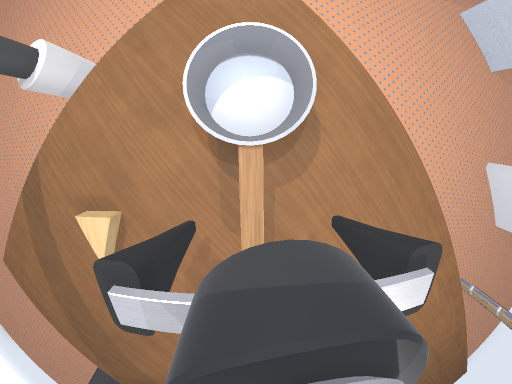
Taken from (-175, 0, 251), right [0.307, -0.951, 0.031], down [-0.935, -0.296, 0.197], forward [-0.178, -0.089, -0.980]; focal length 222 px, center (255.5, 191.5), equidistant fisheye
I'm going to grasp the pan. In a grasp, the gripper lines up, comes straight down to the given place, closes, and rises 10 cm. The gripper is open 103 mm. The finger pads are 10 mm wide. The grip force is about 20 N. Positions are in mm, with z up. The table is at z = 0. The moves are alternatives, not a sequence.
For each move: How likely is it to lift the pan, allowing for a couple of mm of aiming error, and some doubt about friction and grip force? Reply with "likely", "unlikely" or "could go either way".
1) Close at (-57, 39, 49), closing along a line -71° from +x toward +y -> unlikely
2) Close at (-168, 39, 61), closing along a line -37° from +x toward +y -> unlikely
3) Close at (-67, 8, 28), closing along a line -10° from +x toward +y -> likely
